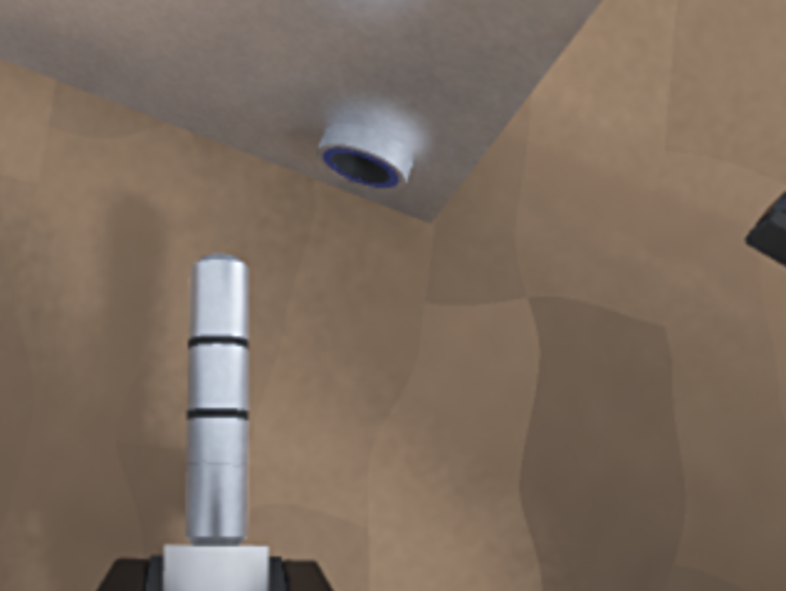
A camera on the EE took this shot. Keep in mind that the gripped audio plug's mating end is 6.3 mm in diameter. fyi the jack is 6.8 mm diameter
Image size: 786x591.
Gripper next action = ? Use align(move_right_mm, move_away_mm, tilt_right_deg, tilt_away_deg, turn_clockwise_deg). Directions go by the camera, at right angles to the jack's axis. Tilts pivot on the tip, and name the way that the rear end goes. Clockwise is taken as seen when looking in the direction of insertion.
align(10.6, -0.8, -21, 4, 0)
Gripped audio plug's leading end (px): [219, 259]
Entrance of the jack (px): [360, 168]
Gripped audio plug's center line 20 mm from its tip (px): [217, 445]
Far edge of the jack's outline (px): [354, 177]
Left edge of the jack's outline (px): [331, 156]
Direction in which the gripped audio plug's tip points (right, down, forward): [0.01, -0.97, 0.26]
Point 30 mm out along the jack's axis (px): [260, 420]
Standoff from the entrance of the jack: 15.5 mm
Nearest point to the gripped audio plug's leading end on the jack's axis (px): [310, 295]
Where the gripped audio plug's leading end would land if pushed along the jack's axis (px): [271, 135]
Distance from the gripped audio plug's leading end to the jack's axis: 10.6 mm
